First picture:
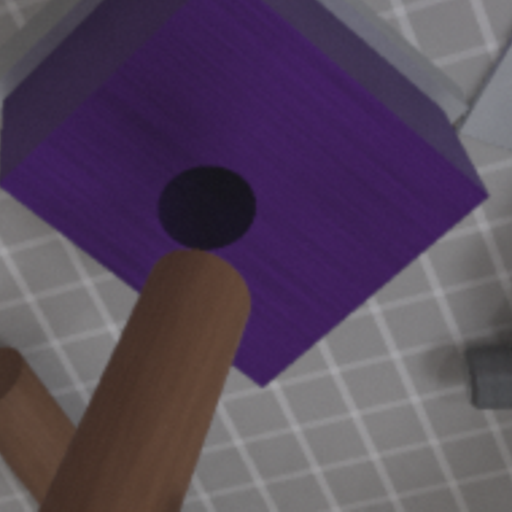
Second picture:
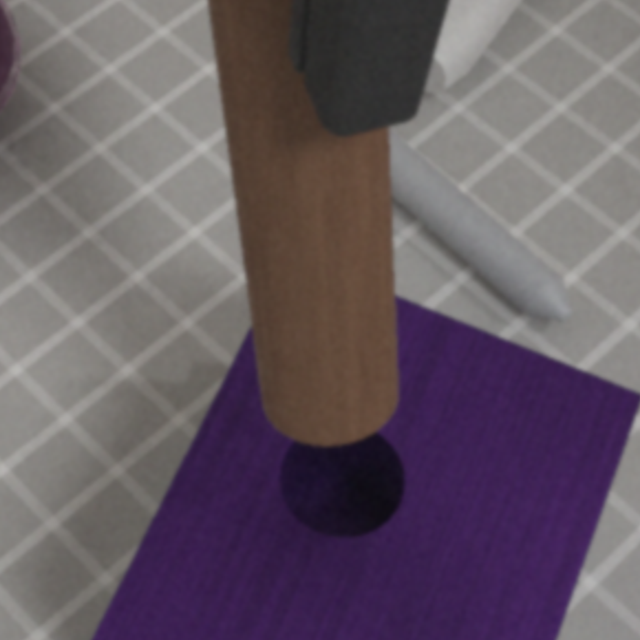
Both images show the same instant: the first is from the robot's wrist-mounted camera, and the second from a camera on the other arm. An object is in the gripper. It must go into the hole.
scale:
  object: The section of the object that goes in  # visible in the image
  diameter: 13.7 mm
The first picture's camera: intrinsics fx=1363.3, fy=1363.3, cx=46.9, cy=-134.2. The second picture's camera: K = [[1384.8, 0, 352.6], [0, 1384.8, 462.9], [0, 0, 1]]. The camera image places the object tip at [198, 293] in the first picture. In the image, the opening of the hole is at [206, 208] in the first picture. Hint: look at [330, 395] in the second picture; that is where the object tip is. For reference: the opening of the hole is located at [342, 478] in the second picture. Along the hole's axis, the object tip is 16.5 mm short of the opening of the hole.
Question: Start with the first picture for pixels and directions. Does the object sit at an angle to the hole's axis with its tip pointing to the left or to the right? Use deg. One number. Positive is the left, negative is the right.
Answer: -20
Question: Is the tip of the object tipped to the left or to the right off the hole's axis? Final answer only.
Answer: Right
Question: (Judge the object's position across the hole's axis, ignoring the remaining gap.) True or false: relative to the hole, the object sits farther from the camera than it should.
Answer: True
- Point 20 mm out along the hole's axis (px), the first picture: [224, 298]
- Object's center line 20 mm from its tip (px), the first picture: [156, 398]
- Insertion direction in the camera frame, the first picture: [0.00, -0.34, 0.94]
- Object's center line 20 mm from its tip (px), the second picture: [316, 237]
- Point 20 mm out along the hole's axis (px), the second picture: [361, 398]
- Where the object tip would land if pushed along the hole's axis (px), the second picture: [318, 461]
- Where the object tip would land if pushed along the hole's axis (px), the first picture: [186, 219]
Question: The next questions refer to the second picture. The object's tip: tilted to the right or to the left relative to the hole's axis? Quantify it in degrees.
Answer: 11° right
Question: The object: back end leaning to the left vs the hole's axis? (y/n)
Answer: Yes
